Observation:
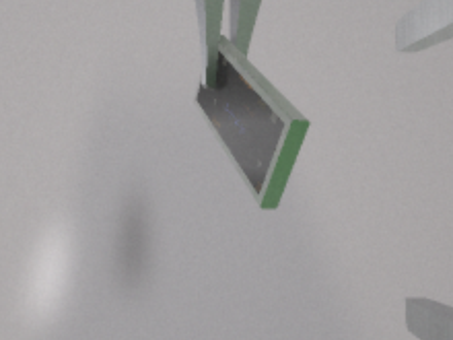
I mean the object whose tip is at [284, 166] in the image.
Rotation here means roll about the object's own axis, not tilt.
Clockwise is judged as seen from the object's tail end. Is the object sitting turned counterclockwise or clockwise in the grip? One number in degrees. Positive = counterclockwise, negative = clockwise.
-6.7
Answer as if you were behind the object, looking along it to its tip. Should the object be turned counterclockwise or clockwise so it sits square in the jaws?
Counterclockwise
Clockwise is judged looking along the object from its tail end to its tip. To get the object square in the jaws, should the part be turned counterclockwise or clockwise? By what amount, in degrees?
6.7° counterclockwise
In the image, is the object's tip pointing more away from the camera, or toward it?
Toward
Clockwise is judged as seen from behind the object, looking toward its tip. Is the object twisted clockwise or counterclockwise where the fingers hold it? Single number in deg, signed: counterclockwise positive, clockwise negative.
-6.7
